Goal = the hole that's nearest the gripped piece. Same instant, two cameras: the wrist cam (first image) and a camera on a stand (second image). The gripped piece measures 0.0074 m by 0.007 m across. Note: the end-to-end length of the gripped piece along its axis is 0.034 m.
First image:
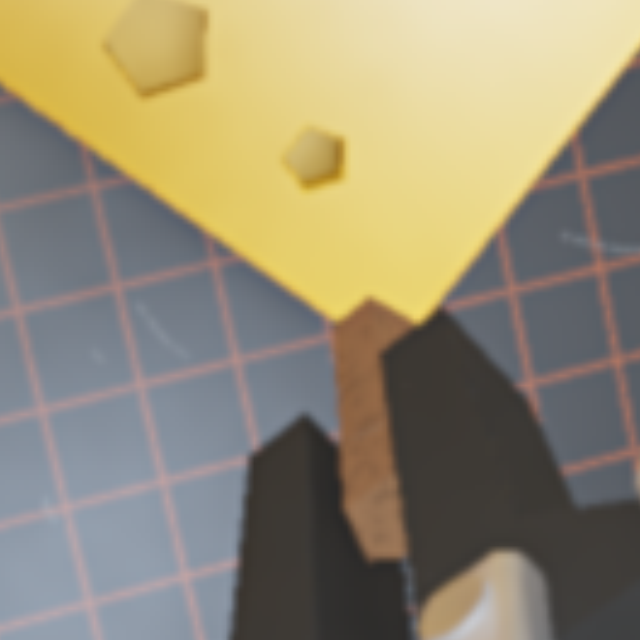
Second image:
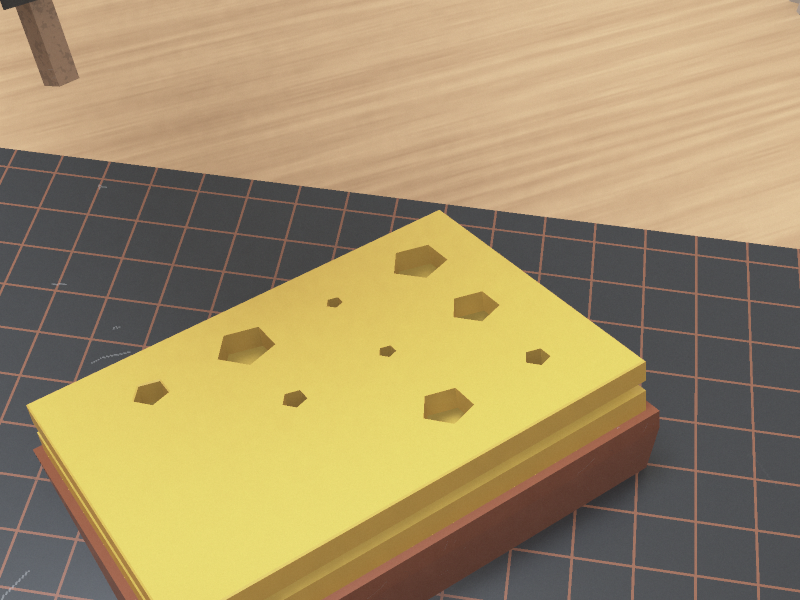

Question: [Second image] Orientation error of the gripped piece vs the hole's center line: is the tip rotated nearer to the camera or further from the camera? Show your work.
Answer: Tip at (63, 79)
10 mm back along its center line: (46, 33)
If it were straight, that would be at (48, 34)
The difference has a component of 2.9 px further from the camera
At about 2.05 px/mm, that's 2.9 / 2.05 = 1.4 mm
Its back end leans asin(1.4 / 10) = 8° that way, so its tip points nearer to the camera
Final answer: Nearer

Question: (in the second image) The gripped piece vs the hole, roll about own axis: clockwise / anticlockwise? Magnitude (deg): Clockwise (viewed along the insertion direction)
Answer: Clockwise, 11°

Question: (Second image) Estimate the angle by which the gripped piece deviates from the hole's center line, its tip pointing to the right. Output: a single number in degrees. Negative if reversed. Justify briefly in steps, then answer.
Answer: Tip at (63, 79)
10 mm back along its center line: (46, 33)
If it were straight, that would be at (48, 34)
The difference has a component of 2.0 px to the left
At about 5.15 px/mm, that's 2.0 / 5.15 = 0.4 mm
Its back end leans asin(0.4 / 10) = 2° that way, so its tip points to the right
Final answer: 2

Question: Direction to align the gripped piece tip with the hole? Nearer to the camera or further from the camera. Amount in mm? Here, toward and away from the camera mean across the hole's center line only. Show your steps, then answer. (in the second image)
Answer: The second image: tip at (63, 79), hole at (150, 392)
The first image: tip at (373, 334), hole at (316, 159)
Let g be the gap along the axis, d the offset away from the second image's camera, and s the offset to the right in the second image
s ≈ 2.4 mm
In the second image it looks 65.7 mm out along the axis: 0.78 g + 0.63 d = 65.7
In the first image it looks -3.2 mm across the axis (right is positive): -0.98 d - 0.18 s = -3.2
Solving: g = 81.9 mm, d = 2.8 mm
Final answer: Nearer, 2.8 mm
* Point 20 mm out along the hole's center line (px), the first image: (333, 190)
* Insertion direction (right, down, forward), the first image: [-0.08, -0.32, 0.94]
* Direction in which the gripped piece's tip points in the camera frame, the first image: [0.00, -0.43, 0.90]
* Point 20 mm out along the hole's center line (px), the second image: (129, 328)
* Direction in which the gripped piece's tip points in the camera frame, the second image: [0.20, 0.84, 0.50]
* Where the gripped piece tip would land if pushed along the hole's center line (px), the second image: (157, 381)
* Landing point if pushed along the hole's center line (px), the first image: (288, 159)
